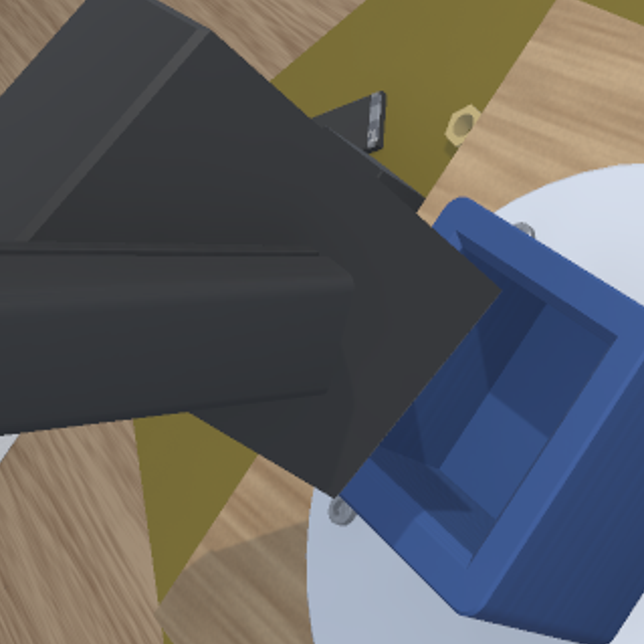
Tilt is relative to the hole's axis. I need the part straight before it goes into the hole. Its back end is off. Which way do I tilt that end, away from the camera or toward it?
Toward the camera.
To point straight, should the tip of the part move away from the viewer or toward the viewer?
away
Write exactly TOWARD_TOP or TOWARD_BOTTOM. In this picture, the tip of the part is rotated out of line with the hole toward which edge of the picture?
TOWARD_BOTTOM
